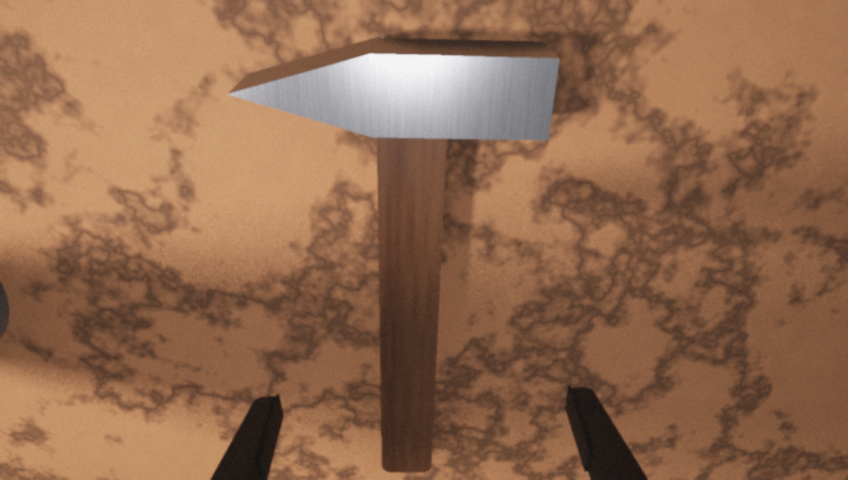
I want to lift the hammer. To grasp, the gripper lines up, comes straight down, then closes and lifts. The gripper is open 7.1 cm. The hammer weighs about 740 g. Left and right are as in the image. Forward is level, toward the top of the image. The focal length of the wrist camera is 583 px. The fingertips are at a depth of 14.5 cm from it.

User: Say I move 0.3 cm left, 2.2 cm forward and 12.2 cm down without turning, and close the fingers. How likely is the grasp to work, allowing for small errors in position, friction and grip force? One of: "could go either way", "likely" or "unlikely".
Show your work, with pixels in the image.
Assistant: Open fingertips: [325, 147] and [497, 142]
Their height above the table: 1.1 cm
Way in: clear.
The fingers overlap it by 1.2 cm from their tips.
Width at the pads: 2.7 cm
Once gripped, the pads press on it head-on.
Weight: about 740 g
Center of mass: [421, 115], 1.5 cm horizontally from the middle of where it's gripped
The pads can hold that.
Answer: likely

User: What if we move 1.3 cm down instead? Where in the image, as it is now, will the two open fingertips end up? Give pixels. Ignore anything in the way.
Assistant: [290, 369] and [554, 362]

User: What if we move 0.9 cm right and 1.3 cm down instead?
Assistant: [325, 369] and [589, 361]

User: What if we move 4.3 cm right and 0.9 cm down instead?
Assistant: [451, 376] and [719, 369]

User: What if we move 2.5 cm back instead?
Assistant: [292, 473] and [554, 465]
